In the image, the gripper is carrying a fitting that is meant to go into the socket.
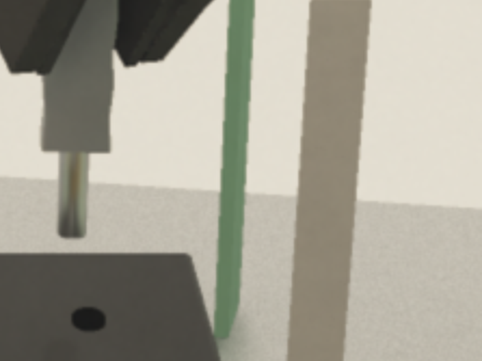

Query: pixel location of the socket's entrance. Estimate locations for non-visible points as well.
[88, 319]
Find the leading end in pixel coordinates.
[71, 232]
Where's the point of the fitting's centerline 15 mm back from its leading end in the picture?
[77, 65]
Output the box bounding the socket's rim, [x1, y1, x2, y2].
[71, 307, 105, 331]
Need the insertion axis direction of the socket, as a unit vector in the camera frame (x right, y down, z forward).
[0.00, 0.90, 0.43]
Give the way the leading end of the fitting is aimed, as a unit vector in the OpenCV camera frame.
[-0.03, 0.95, 0.31]
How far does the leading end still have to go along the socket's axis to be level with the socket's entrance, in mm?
8 mm
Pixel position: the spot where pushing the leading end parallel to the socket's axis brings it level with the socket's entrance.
[70, 310]
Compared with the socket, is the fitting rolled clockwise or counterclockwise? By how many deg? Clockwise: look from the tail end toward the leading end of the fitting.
counterclockwise, 1 degree
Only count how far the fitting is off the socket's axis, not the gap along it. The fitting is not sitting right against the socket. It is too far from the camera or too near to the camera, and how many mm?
Too far from the camera, by 1 mm.
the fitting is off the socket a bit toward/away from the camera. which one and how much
away, 1 mm
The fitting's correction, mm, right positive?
2 mm
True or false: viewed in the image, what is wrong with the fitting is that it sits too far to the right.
False
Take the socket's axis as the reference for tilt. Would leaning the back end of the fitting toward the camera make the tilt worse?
No
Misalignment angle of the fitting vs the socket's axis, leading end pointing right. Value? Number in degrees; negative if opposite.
-1
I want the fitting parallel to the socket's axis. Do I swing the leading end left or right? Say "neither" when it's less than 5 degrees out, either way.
neither
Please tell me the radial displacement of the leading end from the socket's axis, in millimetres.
2 mm
